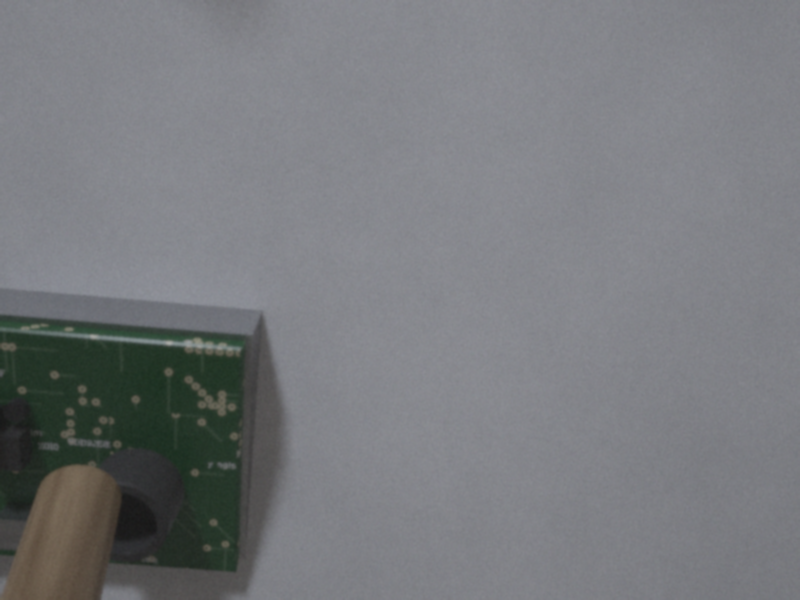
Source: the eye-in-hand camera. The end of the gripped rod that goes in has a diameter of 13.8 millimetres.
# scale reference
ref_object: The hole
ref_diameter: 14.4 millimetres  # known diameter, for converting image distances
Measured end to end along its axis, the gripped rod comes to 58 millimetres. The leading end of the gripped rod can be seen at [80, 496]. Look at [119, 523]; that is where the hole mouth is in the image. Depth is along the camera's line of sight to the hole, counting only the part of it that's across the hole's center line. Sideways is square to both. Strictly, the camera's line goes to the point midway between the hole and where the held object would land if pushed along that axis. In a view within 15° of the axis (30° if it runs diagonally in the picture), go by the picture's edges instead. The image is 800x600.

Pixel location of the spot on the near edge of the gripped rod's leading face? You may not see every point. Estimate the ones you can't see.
[96, 468]
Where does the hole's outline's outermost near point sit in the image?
[136, 497]
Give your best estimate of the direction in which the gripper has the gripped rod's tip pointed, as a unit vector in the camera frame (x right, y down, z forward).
[-0.18, -0.44, 0.88]
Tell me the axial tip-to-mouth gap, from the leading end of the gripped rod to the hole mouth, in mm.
10 mm
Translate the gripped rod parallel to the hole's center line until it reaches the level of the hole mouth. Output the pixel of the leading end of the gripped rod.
[100, 465]
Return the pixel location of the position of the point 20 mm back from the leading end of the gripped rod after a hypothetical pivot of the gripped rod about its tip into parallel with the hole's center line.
[29, 572]
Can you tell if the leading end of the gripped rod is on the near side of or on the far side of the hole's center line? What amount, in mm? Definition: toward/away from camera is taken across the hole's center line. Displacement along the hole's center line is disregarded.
Near side, 10 mm
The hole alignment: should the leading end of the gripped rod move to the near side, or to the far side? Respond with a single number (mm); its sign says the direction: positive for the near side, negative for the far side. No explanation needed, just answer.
-10
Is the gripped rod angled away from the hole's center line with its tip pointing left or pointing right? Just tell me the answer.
Left
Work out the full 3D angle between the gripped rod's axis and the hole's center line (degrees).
12°
